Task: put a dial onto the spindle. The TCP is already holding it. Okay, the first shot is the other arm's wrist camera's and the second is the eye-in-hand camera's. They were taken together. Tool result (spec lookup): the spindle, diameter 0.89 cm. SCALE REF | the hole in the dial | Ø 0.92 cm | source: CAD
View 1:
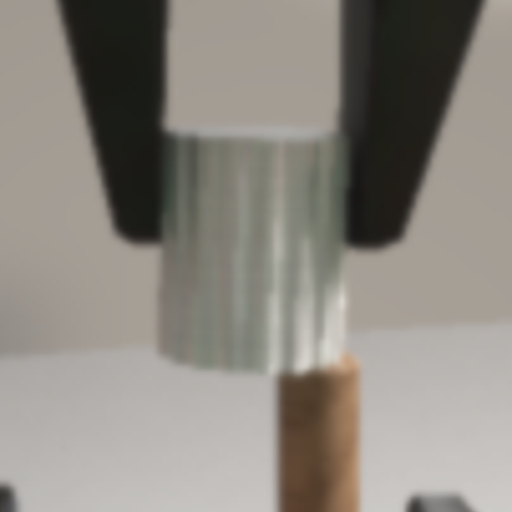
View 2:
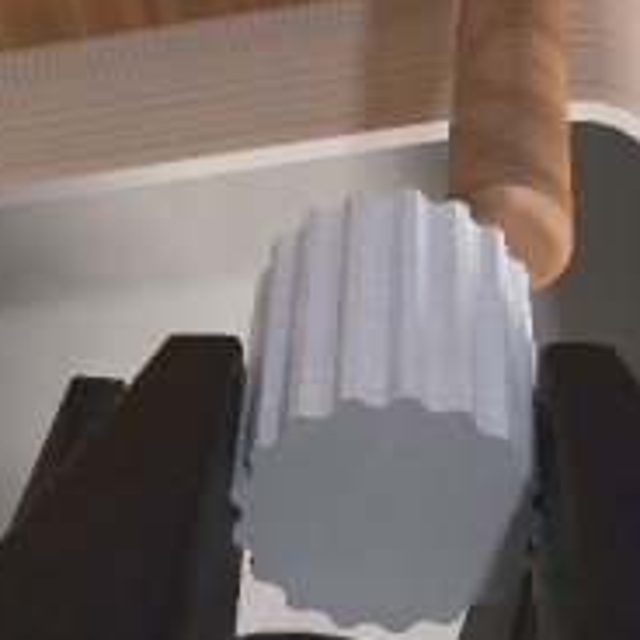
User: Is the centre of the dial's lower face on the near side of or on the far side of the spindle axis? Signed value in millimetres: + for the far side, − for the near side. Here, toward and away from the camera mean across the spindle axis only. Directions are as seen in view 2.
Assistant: 4.0
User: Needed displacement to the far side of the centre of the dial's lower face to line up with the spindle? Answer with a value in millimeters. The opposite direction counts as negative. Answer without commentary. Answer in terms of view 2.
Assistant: -4.0
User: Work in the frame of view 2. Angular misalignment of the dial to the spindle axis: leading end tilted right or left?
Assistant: left
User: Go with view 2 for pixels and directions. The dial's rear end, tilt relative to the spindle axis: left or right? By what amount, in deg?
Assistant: 3° right
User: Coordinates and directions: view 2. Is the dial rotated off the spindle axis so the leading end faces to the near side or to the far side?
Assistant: near side
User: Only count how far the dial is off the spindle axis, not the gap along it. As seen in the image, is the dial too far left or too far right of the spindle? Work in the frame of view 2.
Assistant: Too far left
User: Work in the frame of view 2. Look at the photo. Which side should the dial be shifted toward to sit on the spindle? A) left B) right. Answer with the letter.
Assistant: B
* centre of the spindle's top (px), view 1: (317, 354)
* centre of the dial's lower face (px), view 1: (249, 352)
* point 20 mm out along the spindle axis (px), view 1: (316, 162)
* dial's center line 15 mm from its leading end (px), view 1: (253, 205)
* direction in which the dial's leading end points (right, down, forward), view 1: [-0.03, 0.94, 0.33]
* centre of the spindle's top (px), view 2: (506, 251)
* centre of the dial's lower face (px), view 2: (393, 304)
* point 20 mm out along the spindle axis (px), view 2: (503, 429)
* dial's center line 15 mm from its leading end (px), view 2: (389, 442)
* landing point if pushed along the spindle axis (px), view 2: (394, 294)
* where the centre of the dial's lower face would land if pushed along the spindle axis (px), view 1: (249, 364)
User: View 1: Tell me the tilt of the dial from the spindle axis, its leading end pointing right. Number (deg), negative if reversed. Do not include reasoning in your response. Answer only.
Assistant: -3
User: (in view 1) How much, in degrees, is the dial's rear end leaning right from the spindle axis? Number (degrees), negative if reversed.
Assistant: 3
